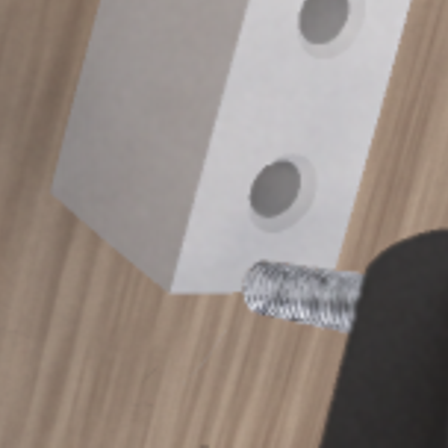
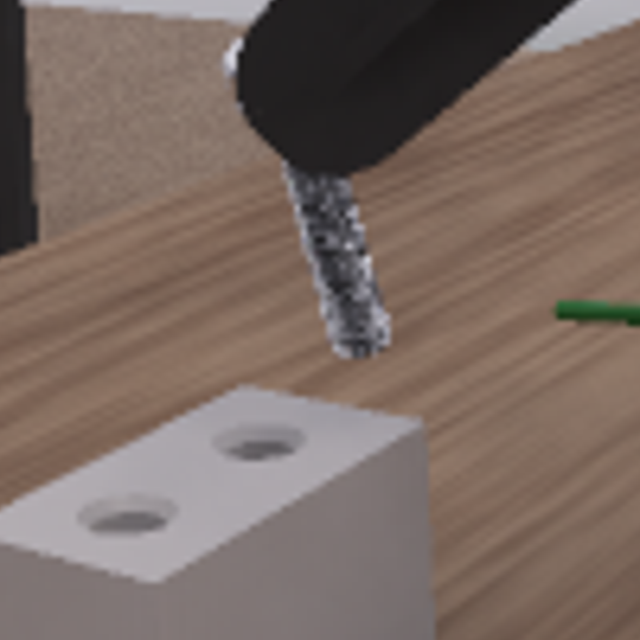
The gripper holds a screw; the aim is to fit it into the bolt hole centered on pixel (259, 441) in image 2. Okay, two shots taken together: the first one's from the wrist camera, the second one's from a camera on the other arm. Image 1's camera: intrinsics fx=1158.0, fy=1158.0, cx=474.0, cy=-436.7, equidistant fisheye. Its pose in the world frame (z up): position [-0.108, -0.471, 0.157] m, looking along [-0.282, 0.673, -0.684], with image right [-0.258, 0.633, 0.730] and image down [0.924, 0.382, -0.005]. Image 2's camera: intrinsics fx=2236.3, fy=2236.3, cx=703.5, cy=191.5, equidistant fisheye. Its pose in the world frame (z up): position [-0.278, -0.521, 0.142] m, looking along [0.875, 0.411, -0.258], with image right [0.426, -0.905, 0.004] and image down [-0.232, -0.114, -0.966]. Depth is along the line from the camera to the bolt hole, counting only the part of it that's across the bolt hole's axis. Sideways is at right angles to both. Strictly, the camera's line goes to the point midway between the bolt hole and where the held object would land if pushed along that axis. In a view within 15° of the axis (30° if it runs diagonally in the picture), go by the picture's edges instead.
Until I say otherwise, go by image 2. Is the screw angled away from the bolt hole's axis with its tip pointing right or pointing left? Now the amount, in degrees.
Right, 11°
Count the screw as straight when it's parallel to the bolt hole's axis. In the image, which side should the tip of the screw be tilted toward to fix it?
Left
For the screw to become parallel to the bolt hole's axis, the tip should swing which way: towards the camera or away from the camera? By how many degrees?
Towards, 15°
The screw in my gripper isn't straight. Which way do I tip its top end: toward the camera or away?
Away from the camera.
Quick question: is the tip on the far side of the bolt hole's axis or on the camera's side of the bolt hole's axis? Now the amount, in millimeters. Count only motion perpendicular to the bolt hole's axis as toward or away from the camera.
Far side, 1 mm
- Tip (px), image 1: (263, 286)
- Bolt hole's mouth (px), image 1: (283, 193)
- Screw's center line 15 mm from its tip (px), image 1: (344, 301)
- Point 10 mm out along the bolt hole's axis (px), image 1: (327, 220)
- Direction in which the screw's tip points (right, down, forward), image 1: [-0.78, 0.29, 0.55]
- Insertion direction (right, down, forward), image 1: [-0.73, 0.00, 0.68]
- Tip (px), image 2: (362, 343)
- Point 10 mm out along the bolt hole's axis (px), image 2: (255, 369)
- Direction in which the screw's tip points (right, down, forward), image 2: [0.15, 0.84, 0.51]
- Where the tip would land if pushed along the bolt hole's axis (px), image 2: (366, 433)
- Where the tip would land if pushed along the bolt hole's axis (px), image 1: (208, 247)
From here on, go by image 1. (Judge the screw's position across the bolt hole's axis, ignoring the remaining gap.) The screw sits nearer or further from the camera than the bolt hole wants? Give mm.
Nearer, 6 mm.
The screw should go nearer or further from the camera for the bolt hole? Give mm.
Further, 6 mm.
